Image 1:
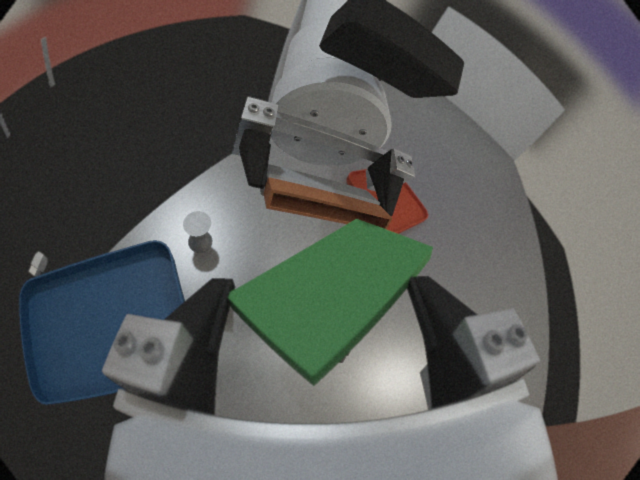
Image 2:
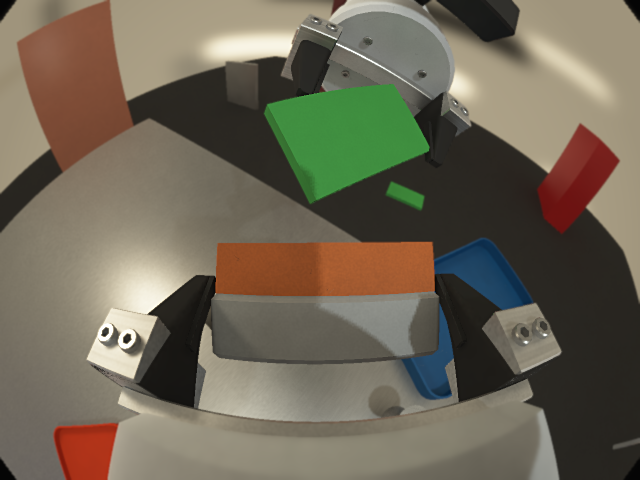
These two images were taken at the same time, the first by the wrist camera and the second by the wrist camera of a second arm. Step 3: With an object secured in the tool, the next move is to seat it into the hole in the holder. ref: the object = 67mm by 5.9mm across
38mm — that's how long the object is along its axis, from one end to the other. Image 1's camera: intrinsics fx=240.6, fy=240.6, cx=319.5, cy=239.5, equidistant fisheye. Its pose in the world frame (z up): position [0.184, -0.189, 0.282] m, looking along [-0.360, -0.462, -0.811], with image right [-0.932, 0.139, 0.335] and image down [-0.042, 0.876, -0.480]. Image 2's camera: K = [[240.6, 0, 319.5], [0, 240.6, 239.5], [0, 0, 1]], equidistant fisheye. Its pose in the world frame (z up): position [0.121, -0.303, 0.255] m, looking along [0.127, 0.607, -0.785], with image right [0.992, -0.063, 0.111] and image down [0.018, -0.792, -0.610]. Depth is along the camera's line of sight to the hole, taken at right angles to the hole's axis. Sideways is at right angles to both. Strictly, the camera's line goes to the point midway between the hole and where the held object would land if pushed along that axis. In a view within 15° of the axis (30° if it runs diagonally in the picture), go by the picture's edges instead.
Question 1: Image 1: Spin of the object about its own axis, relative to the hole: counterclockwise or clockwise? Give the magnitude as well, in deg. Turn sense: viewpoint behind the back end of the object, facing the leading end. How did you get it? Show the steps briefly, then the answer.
Across its leading end, its midline runs from (228, 301) to (355, 224)
Matched to the hole, that would run from (223, 268) to (352, 247)
So it's rolled about 21° counterclockwise
=> 21° counterclockwise

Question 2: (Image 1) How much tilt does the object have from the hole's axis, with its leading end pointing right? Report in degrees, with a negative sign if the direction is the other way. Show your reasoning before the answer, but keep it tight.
Leading end at (303, 255)
30 mm back along its center line: (369, 290)
If it were straight, that would be at (327, 318)
The difference has a component of 49.7 px right
At about 3.31 px/mm, that's 49.7 / 3.31 = 15.0 mm
Its back end leans asin(15.0 / 30) = 30° that way, so its leading end points left
=> -30

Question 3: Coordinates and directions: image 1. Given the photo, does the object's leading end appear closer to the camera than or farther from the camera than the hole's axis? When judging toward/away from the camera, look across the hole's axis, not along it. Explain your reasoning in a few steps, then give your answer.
Image 1: leading end at (303, 255), hole at (336, 213)
Image 2: leading end at (382, 171), hole at (326, 245)
Let g be the gap along the axis, d the offset away from image 1's camera, and s the offset to the right in image 1
s ≈ -21.3 mm
In image 1 it looks 6.1 mm out along the axis: 0.58 g + 0.81 d + 0.12 s = 6.1
In image 2 it looks 29.3 mm out along the axis: 0.99 g - 0.11 d + 0.12 s = 29.3
Solving: g = 30.9 mm, d = -11.4 mm
=> Closer

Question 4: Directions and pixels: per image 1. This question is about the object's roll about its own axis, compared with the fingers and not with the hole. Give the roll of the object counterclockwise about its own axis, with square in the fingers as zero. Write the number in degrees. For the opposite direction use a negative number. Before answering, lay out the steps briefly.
Across its leading end, its midline runs from (228, 301) to (355, 224)
Square in the fingers, that would run from (226, 295) to (355, 228)
So it's rolled about 4° counterclockwise
=> +4

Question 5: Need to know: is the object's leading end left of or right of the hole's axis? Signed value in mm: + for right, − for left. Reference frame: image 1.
-21.3

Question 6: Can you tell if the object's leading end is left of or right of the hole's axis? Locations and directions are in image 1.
Left
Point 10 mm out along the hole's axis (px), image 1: (343, 223)
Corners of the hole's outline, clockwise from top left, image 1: (273, 193), (389, 219), (384, 229), (269, 206)
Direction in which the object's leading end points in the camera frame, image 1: [-0.73, -0.33, 0.60]
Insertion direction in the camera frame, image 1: [-0.28, -0.56, 0.78]
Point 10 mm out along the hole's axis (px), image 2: (325, 215)
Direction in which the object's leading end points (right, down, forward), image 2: [0.45, 0.89, 0.10]
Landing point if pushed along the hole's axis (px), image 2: (388, 247)
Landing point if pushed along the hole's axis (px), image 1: (289, 216)

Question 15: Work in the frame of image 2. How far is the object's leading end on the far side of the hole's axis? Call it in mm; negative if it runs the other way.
+10.8
